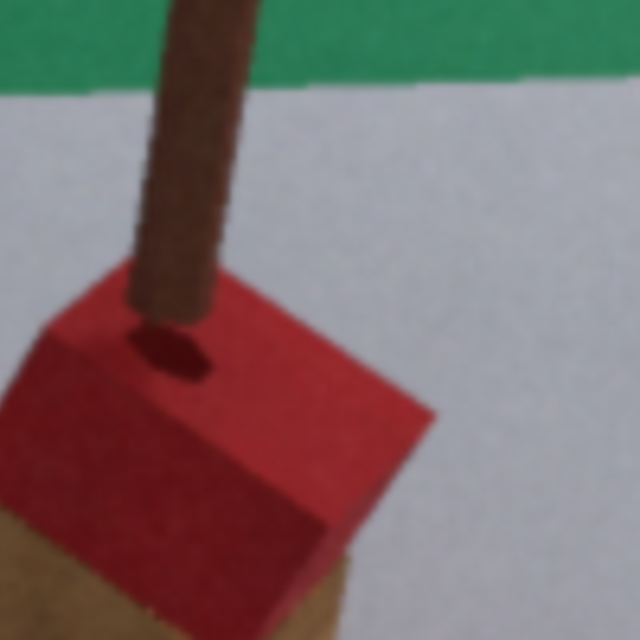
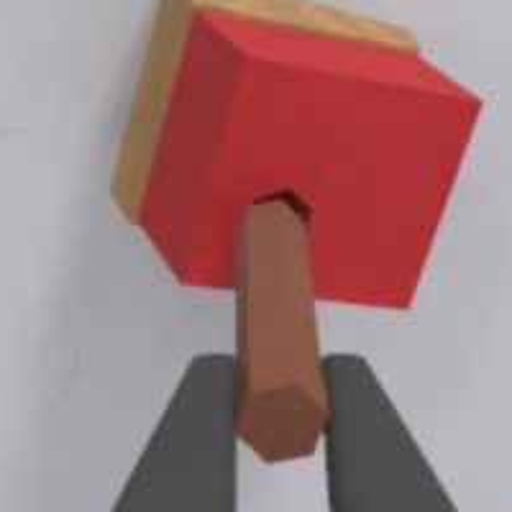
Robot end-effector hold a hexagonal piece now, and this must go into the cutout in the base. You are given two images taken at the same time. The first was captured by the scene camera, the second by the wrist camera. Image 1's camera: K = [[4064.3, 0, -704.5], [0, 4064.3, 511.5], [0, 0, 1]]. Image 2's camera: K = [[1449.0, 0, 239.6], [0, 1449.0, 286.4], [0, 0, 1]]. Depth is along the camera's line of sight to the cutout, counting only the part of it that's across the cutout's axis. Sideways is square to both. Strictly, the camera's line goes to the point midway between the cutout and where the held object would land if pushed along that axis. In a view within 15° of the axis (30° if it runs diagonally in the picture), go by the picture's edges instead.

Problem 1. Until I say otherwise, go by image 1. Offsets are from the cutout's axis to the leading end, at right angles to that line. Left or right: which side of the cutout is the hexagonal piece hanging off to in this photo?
left
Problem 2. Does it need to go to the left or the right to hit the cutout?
right
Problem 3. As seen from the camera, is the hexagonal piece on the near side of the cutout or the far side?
far
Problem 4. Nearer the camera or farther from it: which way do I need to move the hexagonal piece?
Nearer the camera.
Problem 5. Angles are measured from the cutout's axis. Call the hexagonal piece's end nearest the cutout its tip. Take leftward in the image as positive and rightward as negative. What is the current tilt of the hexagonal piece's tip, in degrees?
-21°
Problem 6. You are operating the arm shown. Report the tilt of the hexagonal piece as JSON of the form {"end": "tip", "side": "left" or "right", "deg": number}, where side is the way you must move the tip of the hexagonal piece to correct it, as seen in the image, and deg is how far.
{"end": "tip", "side": "left", "deg": 21}
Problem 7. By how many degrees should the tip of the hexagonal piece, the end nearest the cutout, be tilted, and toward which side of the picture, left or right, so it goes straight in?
21° to the left
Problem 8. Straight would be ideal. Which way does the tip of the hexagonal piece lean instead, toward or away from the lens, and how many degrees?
Toward the lens, 4°
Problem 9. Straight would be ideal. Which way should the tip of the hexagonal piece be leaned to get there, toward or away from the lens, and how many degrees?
Away from the lens, 4°
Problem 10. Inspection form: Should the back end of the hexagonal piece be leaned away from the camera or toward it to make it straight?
The back end should be leaned 4° toward the camera.
